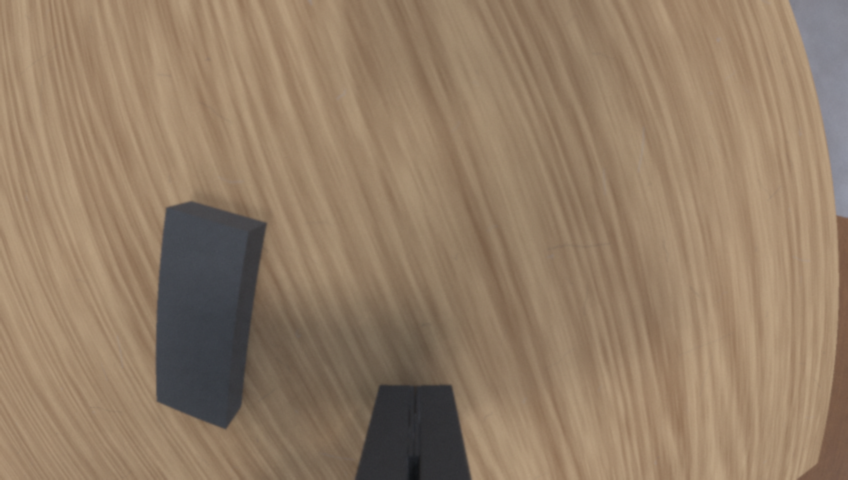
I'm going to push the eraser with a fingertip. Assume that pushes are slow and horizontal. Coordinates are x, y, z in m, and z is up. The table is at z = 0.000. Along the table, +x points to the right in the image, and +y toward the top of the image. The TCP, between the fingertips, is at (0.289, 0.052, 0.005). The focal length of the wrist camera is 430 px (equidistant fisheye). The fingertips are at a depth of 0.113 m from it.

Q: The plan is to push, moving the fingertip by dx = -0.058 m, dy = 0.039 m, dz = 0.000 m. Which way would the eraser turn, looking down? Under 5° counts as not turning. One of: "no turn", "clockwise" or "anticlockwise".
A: anticlockwise
